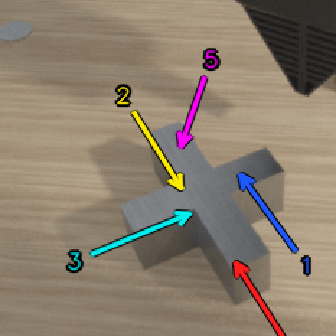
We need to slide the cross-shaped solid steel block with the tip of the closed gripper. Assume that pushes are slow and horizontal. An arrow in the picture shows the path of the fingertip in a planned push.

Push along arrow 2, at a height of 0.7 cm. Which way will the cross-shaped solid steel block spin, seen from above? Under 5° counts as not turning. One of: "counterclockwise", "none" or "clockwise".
none
